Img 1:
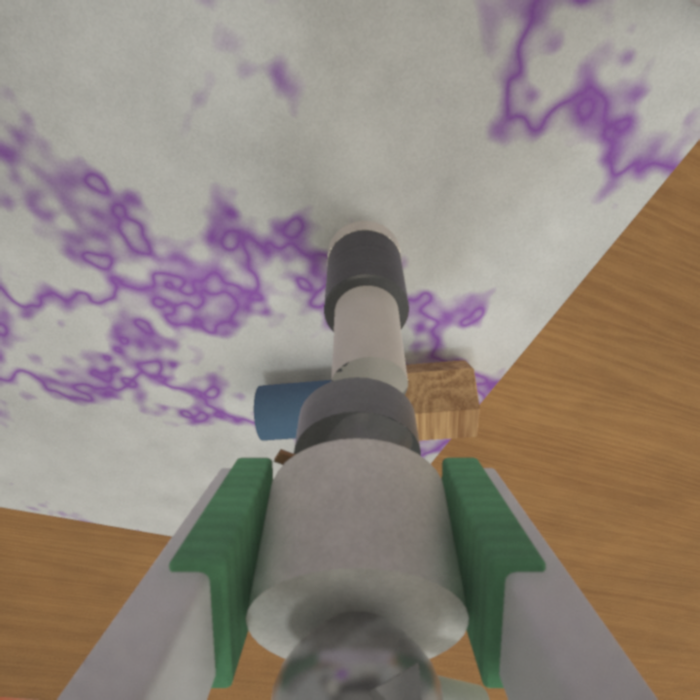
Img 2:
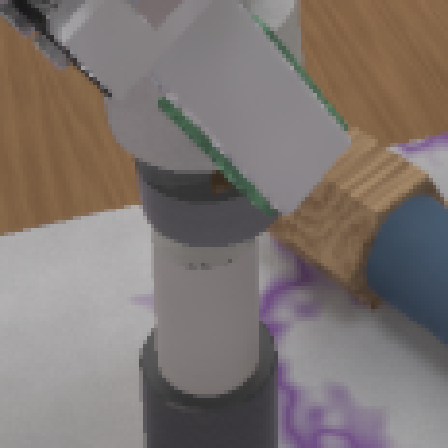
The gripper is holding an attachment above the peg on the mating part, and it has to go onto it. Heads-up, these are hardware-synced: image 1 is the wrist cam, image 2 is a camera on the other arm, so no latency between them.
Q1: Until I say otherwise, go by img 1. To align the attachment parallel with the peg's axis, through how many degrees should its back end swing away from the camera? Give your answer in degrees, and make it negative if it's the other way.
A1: 5

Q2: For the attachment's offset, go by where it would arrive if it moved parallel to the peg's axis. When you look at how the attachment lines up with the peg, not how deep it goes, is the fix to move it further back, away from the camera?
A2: No

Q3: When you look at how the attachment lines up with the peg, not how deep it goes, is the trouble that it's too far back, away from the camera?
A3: Yes

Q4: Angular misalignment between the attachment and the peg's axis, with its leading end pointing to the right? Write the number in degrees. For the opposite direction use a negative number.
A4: 0

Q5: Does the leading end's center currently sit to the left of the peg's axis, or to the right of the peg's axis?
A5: Left
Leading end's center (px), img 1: (357, 421)
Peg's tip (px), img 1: (369, 386)
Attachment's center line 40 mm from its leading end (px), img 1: (357, 614)
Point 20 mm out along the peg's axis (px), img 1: (372, 455)
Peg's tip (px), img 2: (204, 228)
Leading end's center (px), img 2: (217, 189)
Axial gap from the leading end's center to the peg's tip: 10.4 mm
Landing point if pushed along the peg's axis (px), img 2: (218, 236)
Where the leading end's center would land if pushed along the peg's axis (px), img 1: (357, 388)

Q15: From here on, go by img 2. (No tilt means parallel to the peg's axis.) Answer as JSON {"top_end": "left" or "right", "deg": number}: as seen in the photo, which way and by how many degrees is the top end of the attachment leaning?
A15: {"top_end": "left", "deg": 4}

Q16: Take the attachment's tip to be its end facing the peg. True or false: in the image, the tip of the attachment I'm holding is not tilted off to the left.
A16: True
